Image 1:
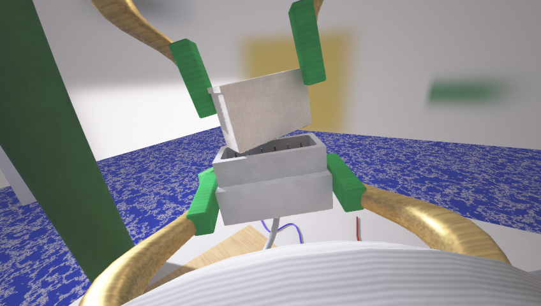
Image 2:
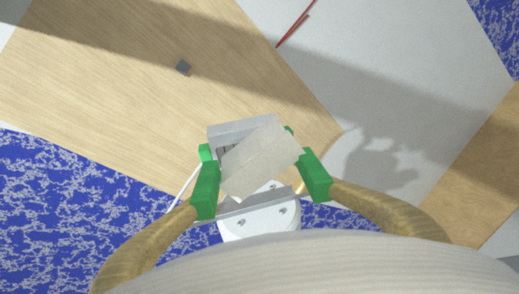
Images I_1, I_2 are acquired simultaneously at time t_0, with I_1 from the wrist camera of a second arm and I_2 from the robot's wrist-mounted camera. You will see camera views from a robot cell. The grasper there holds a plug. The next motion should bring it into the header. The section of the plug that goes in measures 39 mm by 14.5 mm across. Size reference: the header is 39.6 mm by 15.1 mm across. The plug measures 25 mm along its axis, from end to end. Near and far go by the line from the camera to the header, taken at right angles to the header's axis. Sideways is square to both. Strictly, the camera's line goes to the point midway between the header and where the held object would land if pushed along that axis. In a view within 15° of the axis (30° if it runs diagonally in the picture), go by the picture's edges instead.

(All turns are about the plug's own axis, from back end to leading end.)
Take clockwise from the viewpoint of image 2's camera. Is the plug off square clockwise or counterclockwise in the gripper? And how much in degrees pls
Counterclockwise, 31.2°

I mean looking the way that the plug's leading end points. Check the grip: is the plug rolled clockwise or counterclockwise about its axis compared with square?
Counterclockwise
